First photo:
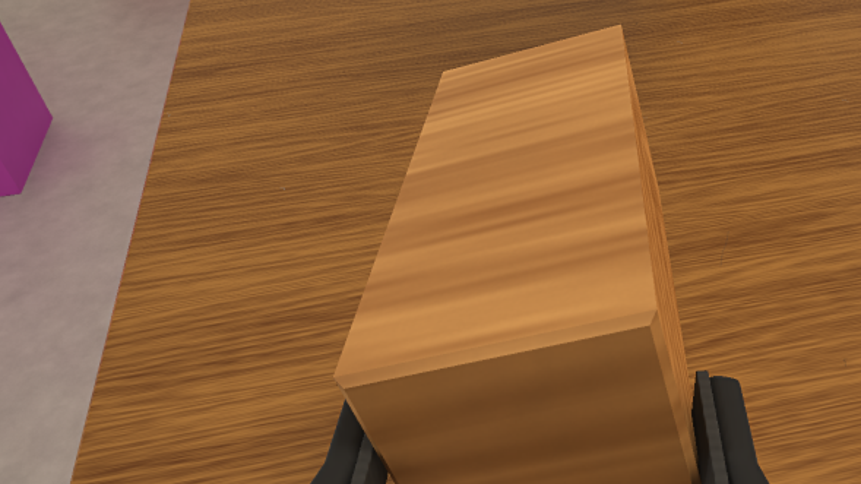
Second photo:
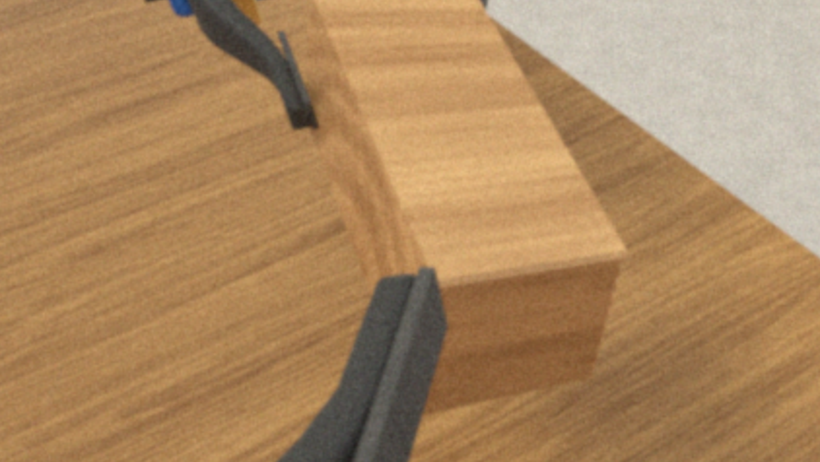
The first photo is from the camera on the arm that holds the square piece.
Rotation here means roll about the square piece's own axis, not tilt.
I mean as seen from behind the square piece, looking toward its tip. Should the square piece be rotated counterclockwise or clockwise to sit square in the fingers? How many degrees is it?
Clockwise, 15 deg
